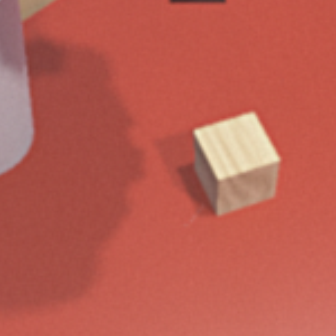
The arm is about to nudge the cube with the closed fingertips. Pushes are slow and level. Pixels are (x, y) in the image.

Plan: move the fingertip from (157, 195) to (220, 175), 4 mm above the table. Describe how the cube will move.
It slides, and turns clockwise by about 20° (seen from above).
